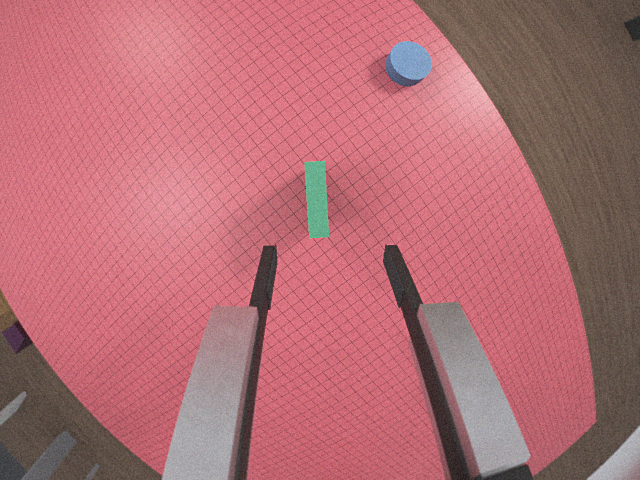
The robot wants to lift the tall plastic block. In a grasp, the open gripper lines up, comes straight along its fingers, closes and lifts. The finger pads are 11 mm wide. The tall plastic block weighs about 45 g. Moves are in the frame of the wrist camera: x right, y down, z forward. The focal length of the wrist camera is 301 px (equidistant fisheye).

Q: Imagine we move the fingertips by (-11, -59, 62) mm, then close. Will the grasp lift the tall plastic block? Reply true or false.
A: true

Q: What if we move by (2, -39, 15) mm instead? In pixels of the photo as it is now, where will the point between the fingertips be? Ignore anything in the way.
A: (333, 182)

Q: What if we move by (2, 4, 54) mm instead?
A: (330, 255)

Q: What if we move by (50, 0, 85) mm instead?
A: (389, 248)

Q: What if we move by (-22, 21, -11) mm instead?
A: (285, 298)
